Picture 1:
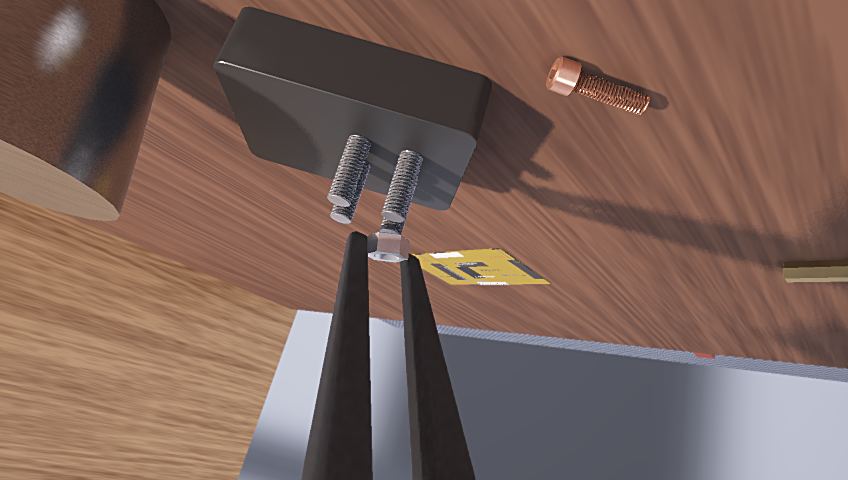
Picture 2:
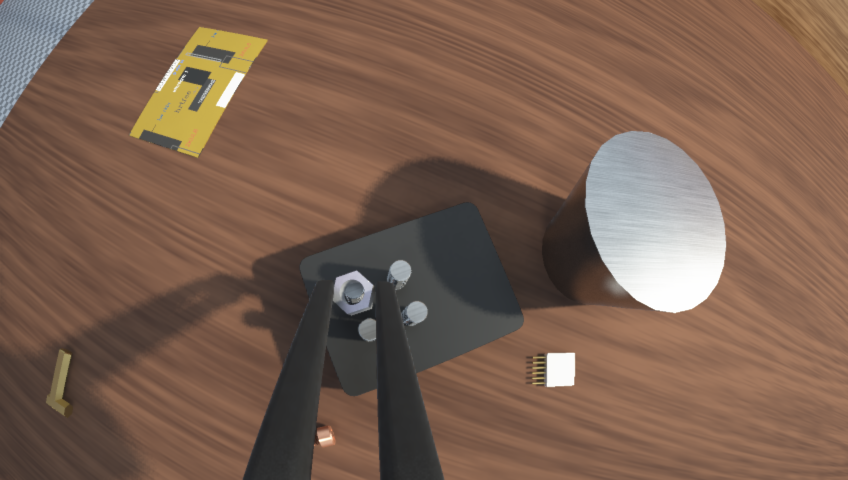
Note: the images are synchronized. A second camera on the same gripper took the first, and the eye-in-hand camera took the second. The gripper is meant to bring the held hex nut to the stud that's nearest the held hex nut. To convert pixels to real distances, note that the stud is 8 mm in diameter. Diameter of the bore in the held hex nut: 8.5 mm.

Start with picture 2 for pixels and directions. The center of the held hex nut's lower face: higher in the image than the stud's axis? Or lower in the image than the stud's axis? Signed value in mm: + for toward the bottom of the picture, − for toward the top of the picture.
3
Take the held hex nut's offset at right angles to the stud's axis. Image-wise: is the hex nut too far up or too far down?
Too far down
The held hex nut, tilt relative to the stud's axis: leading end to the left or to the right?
right
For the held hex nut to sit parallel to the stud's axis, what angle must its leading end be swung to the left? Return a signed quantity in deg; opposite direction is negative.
11
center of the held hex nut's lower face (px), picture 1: [388, 237]
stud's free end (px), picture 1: [390, 233]
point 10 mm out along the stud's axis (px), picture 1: [381, 260]
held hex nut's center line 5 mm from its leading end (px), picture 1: [386, 251]
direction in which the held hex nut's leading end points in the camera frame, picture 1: [0.10, -0.96, 0.28]
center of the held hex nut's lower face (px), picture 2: [356, 294]
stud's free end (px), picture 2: [353, 287]
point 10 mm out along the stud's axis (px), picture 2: [352, 282]
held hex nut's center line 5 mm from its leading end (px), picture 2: [353, 292]
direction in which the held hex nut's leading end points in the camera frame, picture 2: [0.05, 0.25, 0.97]
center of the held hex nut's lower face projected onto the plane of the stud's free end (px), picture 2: [356, 295]
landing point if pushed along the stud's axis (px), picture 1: [390, 230]
